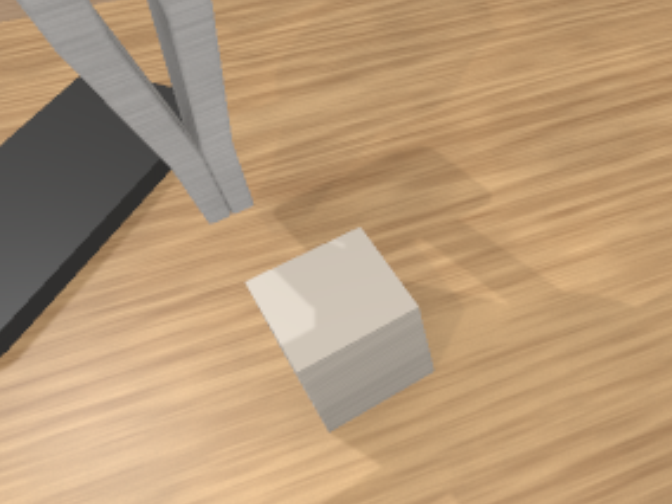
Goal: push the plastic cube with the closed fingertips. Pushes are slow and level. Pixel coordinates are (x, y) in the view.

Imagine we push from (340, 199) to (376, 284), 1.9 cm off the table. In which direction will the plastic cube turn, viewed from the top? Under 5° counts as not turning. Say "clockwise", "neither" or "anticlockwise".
clockwise
